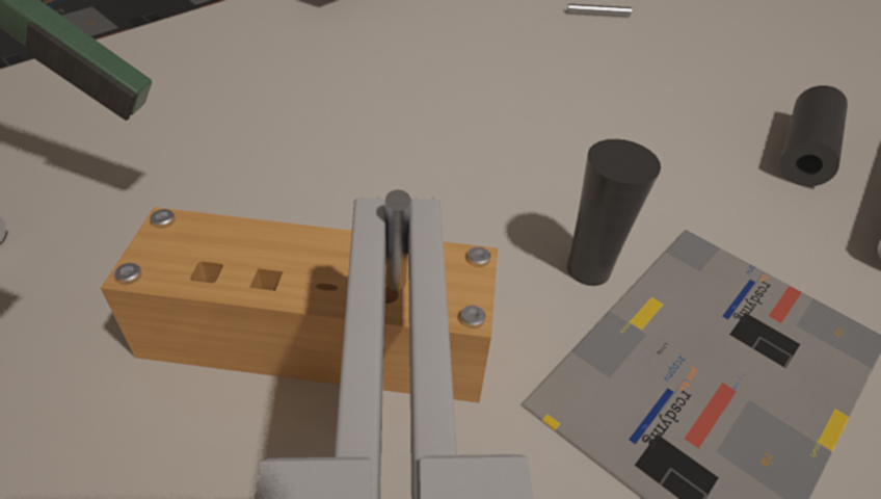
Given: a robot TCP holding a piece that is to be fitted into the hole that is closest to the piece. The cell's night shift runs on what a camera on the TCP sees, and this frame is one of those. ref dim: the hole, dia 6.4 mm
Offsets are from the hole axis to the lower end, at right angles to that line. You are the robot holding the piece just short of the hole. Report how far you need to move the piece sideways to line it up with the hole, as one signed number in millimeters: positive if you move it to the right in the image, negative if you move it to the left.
-2.4 mm
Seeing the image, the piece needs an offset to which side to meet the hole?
The left
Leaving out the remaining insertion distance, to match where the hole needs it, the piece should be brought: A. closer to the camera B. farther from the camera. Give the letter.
B
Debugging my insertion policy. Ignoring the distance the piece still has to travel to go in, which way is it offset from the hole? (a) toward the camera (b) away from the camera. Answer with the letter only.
a
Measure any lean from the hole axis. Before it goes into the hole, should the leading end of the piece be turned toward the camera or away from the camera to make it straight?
toward
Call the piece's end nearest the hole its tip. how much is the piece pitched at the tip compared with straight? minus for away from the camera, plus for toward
-14°
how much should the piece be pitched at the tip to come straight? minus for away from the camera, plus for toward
+14°
